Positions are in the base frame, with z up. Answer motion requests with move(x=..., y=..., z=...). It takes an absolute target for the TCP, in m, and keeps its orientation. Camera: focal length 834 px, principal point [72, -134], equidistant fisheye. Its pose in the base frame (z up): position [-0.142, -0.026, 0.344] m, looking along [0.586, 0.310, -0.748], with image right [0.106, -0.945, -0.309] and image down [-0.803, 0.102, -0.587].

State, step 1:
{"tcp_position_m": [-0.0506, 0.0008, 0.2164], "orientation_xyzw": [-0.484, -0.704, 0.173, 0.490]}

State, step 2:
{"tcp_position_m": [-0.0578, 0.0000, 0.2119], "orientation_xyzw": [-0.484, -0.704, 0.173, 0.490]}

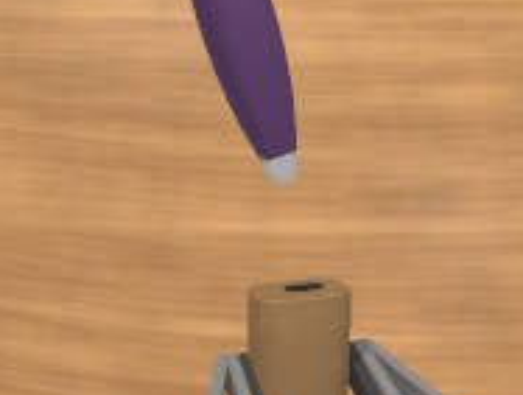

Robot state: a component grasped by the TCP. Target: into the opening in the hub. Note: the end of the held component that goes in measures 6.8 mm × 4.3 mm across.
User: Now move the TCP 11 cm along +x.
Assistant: move(x=0.0522, y=0.0000, z=0.2119)
